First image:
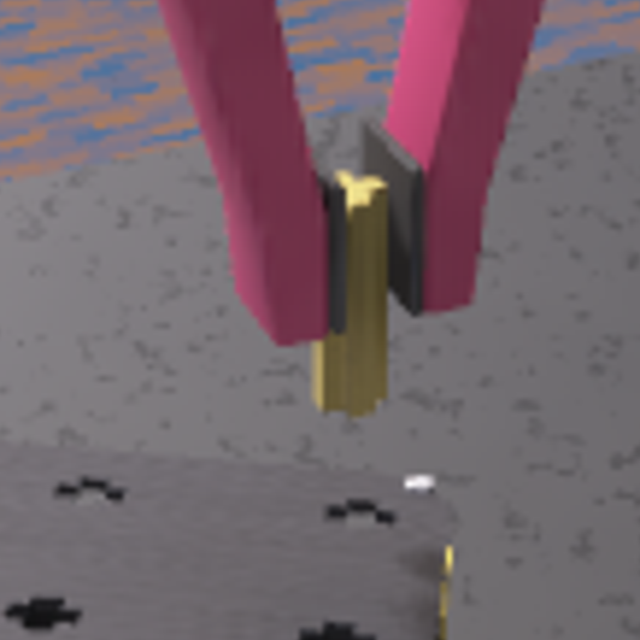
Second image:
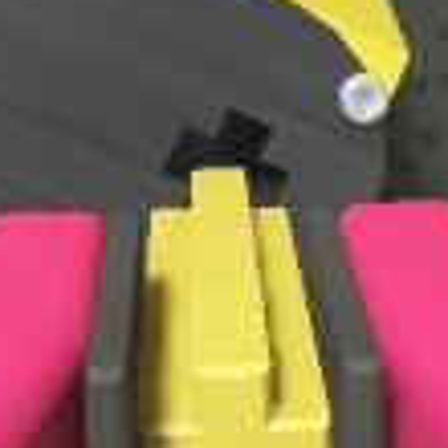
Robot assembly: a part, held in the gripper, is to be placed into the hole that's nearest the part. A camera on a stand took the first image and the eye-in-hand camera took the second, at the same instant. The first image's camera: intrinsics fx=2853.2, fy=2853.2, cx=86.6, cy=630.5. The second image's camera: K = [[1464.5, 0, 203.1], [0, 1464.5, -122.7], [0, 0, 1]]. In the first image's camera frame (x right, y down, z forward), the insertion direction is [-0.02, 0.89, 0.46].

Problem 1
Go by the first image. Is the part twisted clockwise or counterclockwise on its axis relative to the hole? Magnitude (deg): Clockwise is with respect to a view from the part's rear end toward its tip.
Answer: counterclockwise, 27°

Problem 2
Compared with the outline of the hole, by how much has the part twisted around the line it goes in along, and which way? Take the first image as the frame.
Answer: Anticlockwise, 27°.

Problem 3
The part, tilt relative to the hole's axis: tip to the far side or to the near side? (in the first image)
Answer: far side

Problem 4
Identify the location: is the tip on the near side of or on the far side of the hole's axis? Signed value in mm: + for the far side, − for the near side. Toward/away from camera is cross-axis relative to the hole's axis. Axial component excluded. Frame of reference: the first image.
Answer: -2.5

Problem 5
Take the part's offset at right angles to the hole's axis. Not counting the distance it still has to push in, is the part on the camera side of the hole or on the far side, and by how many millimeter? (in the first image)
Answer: On the camera side, 2.5 mm.

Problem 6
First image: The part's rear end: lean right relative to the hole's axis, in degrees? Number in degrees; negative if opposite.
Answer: -3

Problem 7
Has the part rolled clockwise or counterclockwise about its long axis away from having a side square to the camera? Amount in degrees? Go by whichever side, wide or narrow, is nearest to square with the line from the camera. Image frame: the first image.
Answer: Hard to tell from this view: somewhere between 9° counterclockwise and 50° counterclockwise. A closer look or another angle would help.

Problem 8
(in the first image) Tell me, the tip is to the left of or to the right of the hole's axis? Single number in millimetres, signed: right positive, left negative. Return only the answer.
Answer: -2.9

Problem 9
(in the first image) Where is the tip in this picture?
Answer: (350, 401)

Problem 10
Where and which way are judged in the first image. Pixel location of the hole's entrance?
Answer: (361, 514)

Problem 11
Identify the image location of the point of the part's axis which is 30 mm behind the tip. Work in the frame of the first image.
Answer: (349, 232)

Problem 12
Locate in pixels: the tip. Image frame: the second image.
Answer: (218, 232)

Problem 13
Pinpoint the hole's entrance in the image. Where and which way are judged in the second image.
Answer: (227, 175)

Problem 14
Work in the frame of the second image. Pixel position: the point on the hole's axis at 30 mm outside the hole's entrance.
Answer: (286, 241)

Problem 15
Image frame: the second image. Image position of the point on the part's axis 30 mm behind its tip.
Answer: (230, 401)

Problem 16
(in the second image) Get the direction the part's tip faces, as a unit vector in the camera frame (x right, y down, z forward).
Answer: [-0.01, -0.09, 1.00]

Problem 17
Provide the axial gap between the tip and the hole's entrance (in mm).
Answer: 20.5 mm

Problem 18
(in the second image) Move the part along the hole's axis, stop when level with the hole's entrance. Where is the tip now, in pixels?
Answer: (188, 188)

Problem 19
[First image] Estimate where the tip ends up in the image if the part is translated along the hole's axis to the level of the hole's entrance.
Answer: (342, 520)
